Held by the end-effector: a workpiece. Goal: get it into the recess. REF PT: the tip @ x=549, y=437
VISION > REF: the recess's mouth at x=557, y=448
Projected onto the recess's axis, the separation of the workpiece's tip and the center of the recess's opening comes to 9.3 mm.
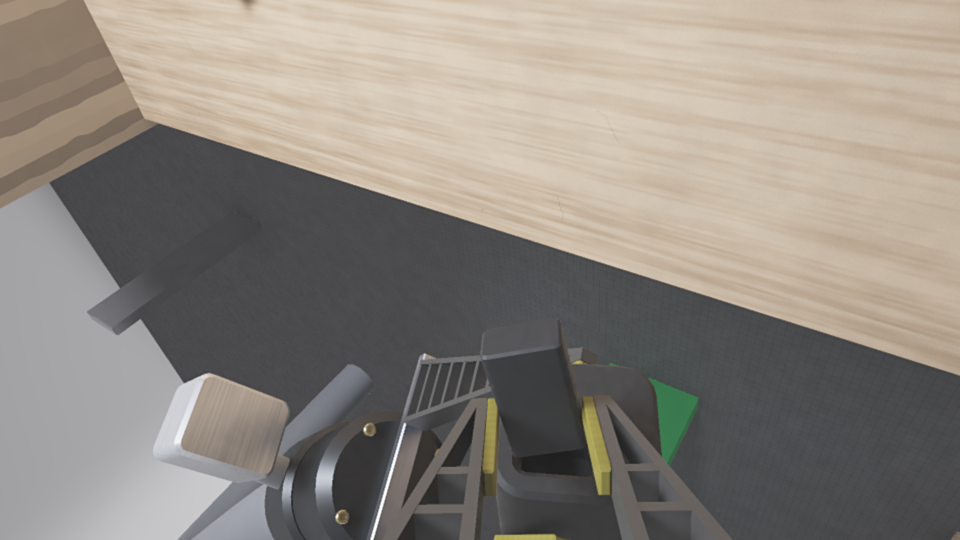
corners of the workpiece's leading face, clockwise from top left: x=516, y=428, x=582, y=418, x=585, y=448, x=515, y=457
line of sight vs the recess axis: 26°
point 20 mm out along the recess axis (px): x=559, y=405
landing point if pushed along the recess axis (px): x=549, y=456
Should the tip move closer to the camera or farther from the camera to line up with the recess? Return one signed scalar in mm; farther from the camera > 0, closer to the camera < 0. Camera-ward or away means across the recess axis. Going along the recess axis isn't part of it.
2.1
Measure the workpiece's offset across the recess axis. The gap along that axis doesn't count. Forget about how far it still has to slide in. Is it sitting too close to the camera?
Yes
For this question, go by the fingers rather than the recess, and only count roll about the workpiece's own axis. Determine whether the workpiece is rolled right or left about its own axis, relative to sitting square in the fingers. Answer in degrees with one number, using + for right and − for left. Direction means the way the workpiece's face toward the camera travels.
-2
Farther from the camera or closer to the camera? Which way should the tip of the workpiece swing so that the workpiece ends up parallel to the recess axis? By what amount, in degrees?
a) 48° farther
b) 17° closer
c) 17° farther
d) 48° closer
c
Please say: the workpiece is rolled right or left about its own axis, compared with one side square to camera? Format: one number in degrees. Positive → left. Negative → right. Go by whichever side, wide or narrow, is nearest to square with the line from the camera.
10
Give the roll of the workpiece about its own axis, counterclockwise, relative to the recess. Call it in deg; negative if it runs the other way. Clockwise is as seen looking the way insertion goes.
5
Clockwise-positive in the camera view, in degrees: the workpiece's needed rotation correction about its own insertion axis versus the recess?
5°
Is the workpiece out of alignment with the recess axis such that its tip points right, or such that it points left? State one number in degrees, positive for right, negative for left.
13
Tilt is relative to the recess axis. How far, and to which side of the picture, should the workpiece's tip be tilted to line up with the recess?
13° to the left
